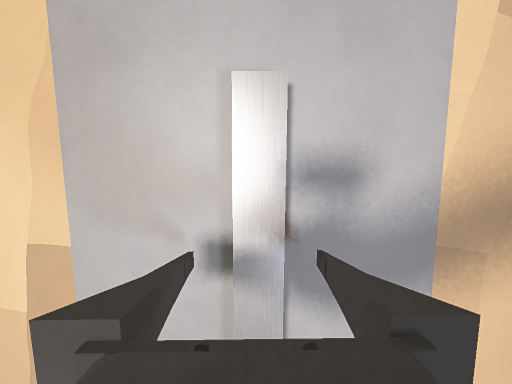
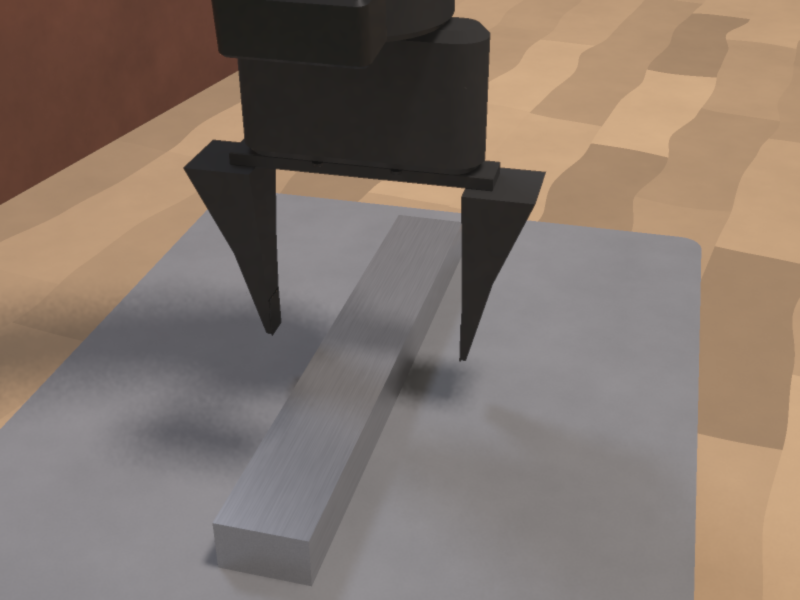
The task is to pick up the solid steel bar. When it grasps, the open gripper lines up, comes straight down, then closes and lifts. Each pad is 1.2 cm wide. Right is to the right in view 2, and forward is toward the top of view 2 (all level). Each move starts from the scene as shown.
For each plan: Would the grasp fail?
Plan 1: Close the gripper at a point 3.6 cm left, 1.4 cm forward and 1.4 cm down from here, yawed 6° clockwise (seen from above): Yes
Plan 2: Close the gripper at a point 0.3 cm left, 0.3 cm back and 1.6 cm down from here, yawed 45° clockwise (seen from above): Yes
